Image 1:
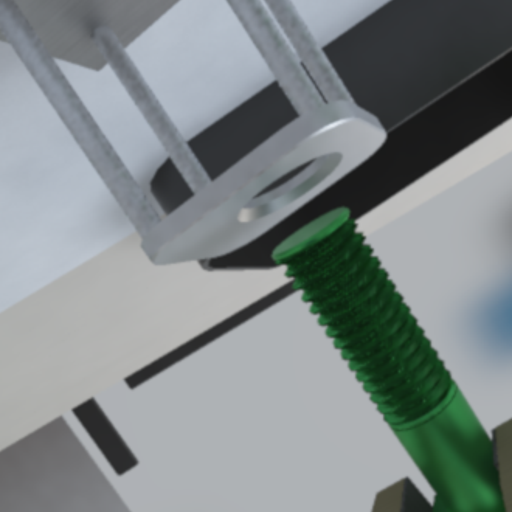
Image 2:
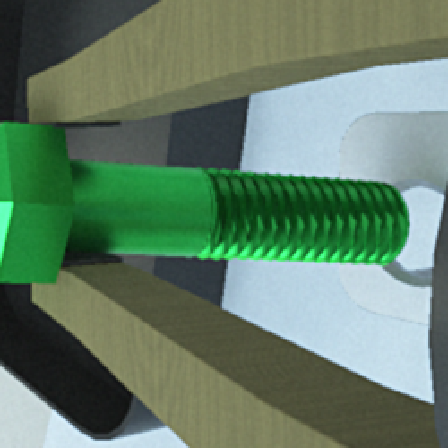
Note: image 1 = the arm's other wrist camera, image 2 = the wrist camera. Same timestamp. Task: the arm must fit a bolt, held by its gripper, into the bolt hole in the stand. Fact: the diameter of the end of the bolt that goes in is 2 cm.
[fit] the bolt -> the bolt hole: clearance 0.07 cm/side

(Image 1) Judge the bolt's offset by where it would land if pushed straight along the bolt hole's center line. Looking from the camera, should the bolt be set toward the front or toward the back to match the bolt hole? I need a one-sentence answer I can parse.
It should be set toward the front.
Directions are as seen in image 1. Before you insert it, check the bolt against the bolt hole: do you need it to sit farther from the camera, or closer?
Closer
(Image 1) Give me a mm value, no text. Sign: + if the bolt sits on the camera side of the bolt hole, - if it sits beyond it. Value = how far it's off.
-3
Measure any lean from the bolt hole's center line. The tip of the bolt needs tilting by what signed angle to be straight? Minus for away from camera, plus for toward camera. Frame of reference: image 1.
-16.4°
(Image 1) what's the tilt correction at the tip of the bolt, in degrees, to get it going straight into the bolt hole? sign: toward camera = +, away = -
-16.4°
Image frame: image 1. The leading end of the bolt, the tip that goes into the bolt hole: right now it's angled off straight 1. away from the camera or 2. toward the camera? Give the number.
2
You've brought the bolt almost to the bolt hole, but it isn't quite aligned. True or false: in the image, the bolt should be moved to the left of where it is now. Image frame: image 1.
False
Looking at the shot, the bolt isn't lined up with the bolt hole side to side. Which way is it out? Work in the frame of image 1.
Left
